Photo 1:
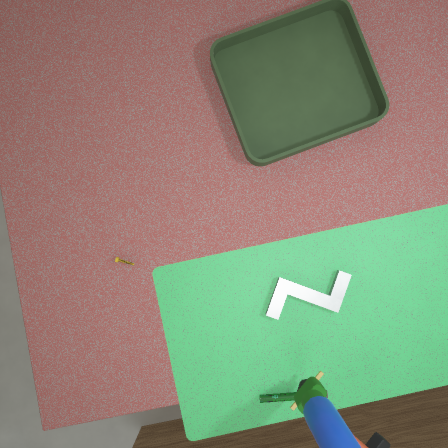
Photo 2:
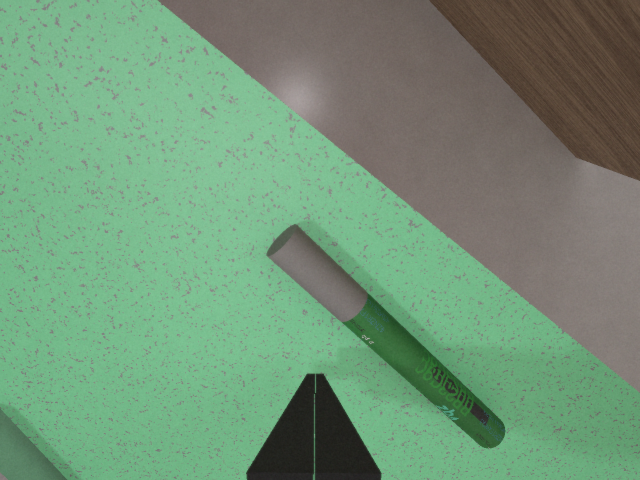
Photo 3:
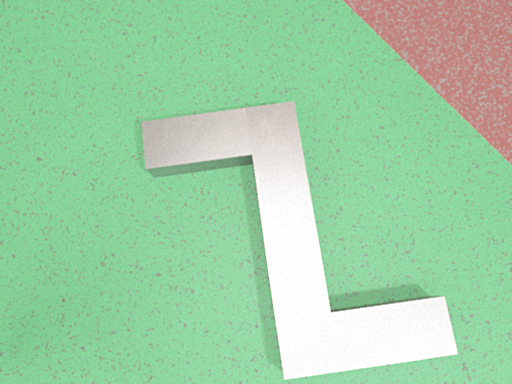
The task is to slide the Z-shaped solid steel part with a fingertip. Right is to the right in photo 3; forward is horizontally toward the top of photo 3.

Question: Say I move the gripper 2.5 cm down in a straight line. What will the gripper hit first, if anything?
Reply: The table
